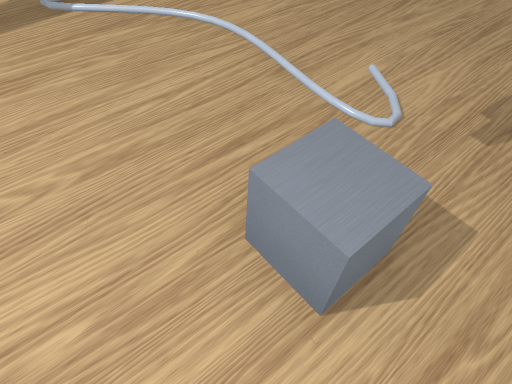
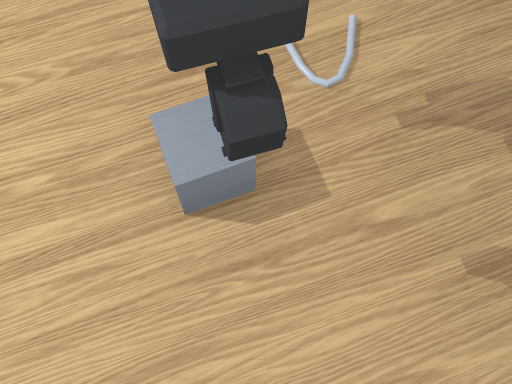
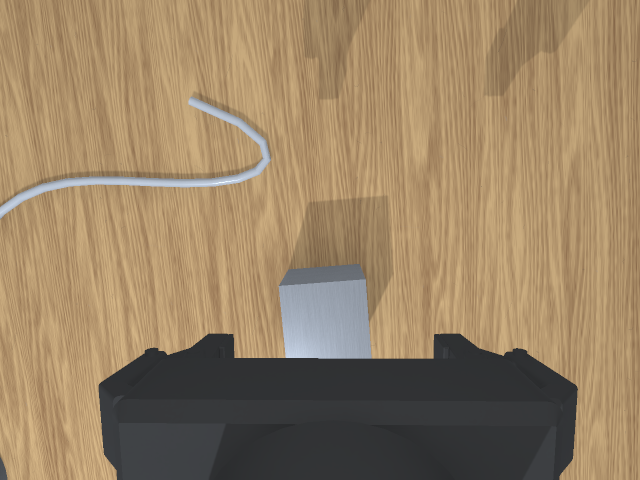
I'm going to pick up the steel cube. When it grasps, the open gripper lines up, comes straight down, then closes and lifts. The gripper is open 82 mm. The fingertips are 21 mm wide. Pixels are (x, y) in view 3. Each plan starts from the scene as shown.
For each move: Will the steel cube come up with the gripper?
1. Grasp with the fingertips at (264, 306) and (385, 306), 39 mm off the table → Yes
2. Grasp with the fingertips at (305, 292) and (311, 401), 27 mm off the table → No
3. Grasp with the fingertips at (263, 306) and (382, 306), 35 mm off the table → Yes
